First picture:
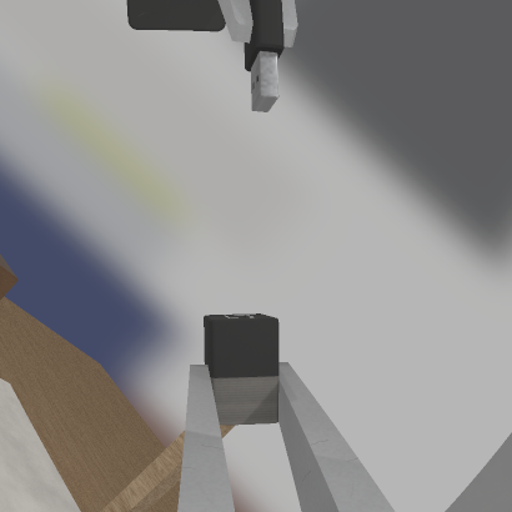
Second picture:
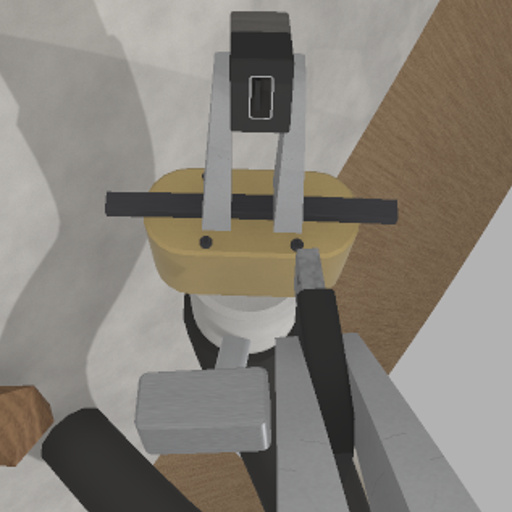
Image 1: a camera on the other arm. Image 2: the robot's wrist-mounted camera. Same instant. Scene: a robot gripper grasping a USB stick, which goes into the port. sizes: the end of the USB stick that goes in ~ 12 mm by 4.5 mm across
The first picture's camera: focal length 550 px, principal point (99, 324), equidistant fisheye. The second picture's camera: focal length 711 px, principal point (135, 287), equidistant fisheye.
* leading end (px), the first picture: (264, 104)
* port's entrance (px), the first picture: (238, 316)
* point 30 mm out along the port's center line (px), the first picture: (233, 193)
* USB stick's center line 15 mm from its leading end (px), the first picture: (263, 50)
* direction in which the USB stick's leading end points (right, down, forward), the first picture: [-0.05, 1.00, 0.08]
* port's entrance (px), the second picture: (261, 97)
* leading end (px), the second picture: (305, 267)
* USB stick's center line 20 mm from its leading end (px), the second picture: (317, 349)
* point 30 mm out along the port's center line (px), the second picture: (263, 178)
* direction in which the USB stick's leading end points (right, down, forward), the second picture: [0.03, -0.79, 0.62]
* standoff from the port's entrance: 52 mm
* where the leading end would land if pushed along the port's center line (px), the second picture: (294, 111)
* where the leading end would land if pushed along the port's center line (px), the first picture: (276, 316)

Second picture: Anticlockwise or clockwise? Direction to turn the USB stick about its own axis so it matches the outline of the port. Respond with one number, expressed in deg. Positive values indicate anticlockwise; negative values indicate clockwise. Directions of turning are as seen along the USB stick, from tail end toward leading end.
-2.2

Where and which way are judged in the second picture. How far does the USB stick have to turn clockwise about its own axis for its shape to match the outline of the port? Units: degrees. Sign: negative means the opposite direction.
2.2

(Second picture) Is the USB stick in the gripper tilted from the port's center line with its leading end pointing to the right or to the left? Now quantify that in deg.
4.6° left

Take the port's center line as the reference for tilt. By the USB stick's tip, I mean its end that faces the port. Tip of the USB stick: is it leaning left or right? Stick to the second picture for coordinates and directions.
Left.

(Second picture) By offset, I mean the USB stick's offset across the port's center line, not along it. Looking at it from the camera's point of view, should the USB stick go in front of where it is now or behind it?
front

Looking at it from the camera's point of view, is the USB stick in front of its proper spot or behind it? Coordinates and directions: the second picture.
behind

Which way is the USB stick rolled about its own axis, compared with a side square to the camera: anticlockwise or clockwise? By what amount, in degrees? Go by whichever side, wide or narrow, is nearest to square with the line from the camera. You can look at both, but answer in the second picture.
9.0° clockwise
